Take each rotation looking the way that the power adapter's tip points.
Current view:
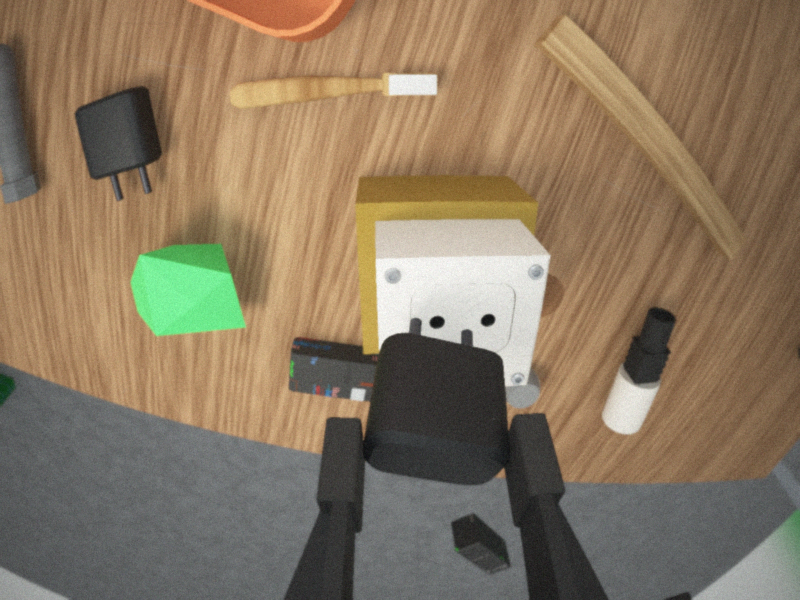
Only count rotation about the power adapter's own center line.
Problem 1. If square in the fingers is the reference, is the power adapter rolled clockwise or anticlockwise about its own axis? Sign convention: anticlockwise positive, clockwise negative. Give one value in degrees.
-13
